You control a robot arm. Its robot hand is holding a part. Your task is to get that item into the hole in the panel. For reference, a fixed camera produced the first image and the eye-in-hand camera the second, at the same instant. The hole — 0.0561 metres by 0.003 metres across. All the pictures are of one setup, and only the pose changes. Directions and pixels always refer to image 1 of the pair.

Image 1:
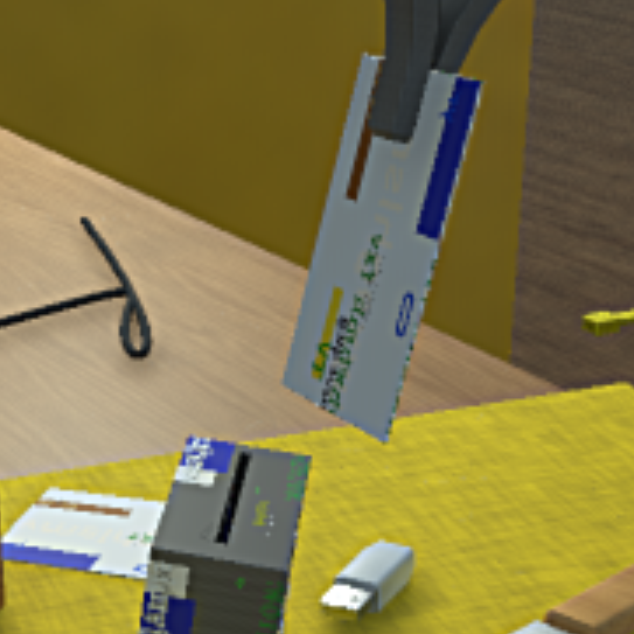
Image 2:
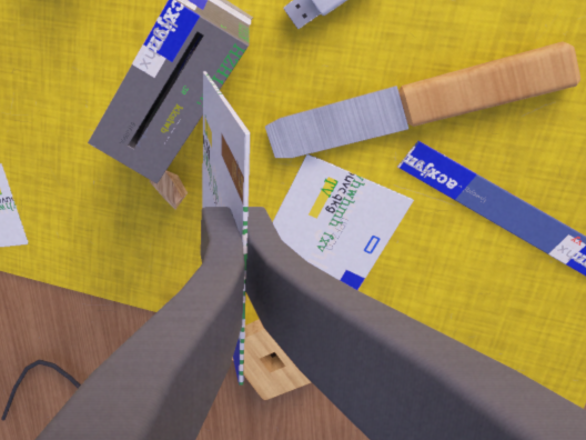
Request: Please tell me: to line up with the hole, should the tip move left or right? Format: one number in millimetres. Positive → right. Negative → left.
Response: -21.1

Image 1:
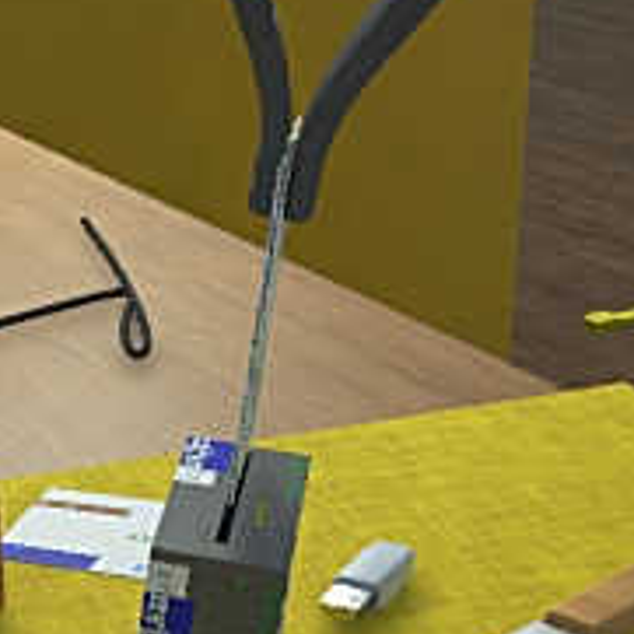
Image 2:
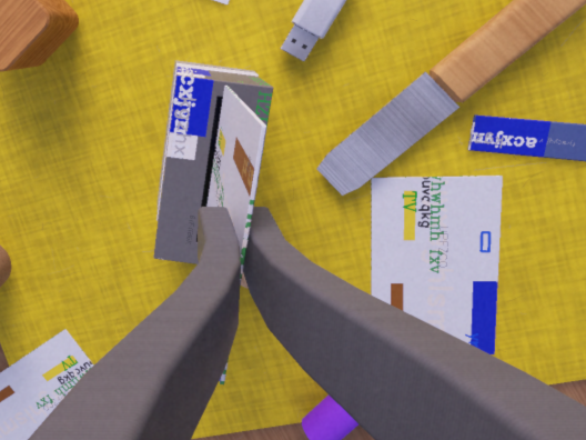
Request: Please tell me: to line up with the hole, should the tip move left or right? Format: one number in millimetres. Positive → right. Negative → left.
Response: -0.7

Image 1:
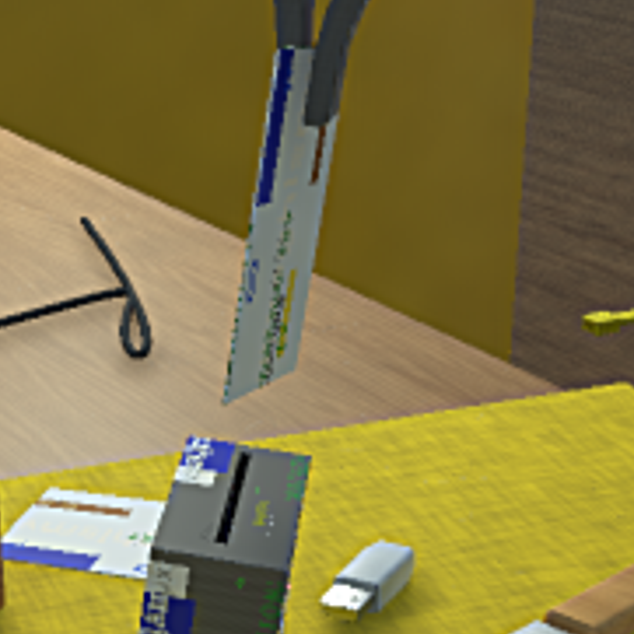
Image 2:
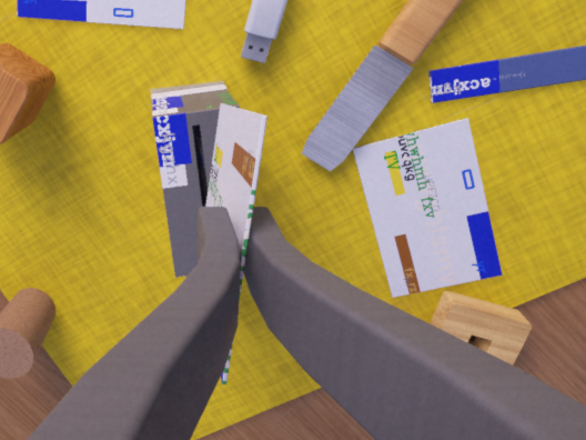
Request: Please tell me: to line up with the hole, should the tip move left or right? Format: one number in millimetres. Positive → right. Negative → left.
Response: -2.3
